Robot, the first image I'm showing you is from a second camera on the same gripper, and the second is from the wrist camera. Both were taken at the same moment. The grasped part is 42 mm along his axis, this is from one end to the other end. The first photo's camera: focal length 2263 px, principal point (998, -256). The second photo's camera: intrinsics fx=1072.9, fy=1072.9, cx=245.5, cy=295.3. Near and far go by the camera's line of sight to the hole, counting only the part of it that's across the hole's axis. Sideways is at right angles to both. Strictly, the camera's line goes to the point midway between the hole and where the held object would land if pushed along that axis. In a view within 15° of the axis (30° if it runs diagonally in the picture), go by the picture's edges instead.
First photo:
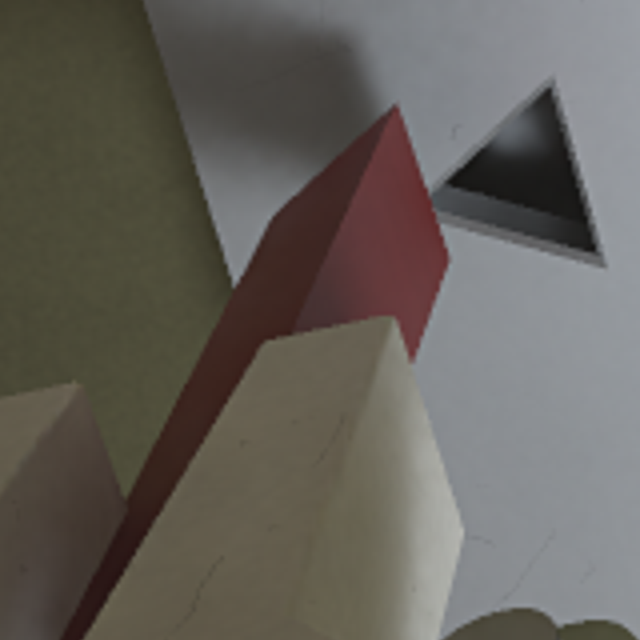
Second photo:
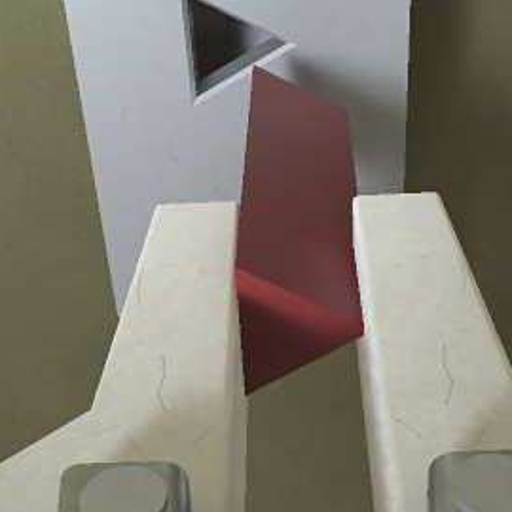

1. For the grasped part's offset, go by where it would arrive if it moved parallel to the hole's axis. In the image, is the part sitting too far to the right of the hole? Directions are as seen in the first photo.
No

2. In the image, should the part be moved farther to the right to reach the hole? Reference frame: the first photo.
Yes

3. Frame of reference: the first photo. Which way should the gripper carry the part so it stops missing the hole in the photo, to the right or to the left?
It should carry it to the right.

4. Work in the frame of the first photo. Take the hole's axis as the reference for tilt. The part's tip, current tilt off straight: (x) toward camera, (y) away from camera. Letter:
x

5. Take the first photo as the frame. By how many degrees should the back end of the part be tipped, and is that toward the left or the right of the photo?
4°, toward the left.
